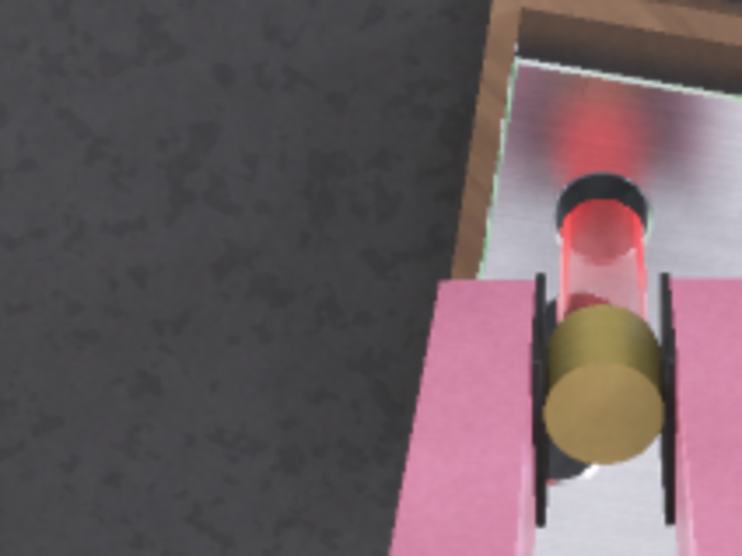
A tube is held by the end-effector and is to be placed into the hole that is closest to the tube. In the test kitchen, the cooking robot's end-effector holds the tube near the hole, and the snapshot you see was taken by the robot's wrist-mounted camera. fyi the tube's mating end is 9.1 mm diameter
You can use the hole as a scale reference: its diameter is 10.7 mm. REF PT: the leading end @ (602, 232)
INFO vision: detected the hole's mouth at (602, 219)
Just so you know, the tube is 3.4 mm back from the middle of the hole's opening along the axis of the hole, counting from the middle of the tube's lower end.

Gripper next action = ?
It's lined up and straight, so push it straight in.
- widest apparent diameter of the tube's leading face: 73 px
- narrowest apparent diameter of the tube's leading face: 66 px
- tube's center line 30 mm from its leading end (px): (603, 362)
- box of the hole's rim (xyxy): [555, 175, 648, 261]
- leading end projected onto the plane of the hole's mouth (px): (602, 219)
